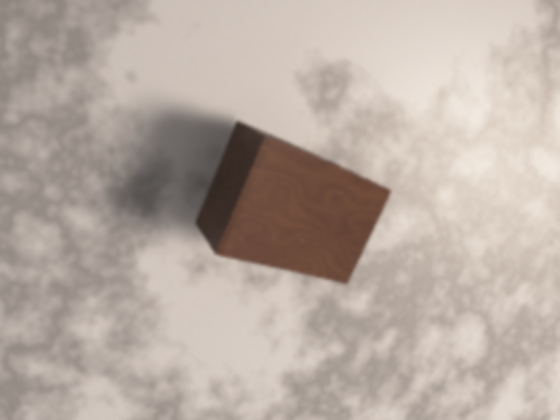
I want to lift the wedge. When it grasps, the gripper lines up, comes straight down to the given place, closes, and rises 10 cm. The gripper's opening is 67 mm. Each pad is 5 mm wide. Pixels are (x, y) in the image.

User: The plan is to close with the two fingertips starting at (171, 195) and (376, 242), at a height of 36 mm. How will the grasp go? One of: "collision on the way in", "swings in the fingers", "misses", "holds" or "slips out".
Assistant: misses
